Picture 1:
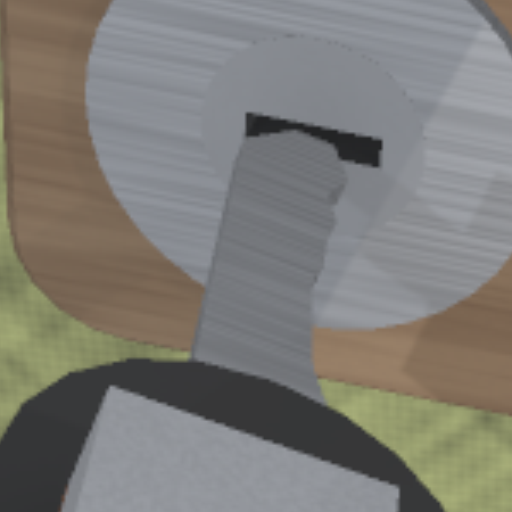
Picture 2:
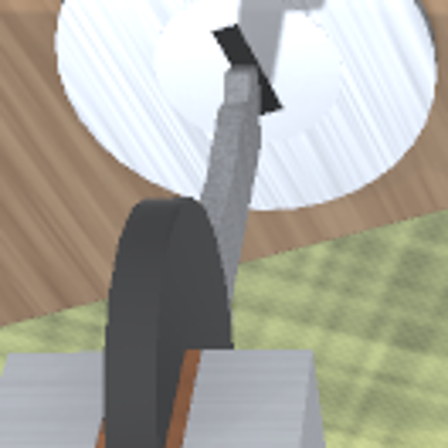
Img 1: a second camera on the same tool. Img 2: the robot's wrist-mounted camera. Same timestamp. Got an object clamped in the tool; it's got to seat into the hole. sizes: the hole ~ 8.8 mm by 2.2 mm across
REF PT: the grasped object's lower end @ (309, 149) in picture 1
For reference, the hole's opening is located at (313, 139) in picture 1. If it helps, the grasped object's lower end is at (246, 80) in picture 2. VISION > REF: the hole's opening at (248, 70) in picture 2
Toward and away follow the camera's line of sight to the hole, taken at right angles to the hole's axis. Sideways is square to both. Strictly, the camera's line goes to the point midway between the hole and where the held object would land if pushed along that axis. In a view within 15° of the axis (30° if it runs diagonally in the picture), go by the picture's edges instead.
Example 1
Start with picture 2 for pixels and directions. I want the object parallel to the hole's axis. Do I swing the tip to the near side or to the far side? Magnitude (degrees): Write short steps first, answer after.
If it were straight, the object would be seen about 39° from end-on
It's seen about 33° from end-on
Its rear end leans 39 - 33 = 6° to the near side, so its tip points to the far side
Answer: 6° to the near side
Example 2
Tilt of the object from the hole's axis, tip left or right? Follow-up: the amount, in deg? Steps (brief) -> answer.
Tip at (246, 80)
30 mm back along its center line: (194, 326)
If it were straight, that would be at (213, 365)
The difference has a component of 23.5 px left
At about 15.41 px/mm, that's 23.5 / 15.41 = 1.5 mm
Its rear end leans asin(1.5 / 30) = 3° that way, so its tip points right
Answer: 3° right
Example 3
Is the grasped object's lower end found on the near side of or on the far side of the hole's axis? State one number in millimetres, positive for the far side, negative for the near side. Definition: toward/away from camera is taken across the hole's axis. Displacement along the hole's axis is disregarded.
0.0
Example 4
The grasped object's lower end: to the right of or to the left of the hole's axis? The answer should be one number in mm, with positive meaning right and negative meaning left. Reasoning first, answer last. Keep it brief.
Tip at (246, 80), hole at (248, 70)
Gap along the axis ≈ 1.3 mm
Pushed straight in, it lands at (247, 70)
Its miss has a component of 1.3 px left
Scale that way ≈ 13.02 px/mm
Offset = 1.3 / 13.02 = 0.1 mm
Answer: -0.1
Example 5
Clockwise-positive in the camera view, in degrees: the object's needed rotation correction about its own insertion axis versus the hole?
-17°
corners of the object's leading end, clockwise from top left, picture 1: (295, 129), (334, 145), (323, 168), (285, 153)
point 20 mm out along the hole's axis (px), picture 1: (235, 320)
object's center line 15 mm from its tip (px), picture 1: (283, 290)
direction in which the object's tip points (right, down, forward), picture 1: [-0.01, -0.69, 0.73]
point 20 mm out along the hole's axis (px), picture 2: (228, 248)
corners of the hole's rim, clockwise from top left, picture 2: (211, 30), (237, 23), (284, 108), (259, 115)
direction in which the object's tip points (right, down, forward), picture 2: [-0.01, -0.69, 0.73]
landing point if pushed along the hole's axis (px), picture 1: (314, 138)
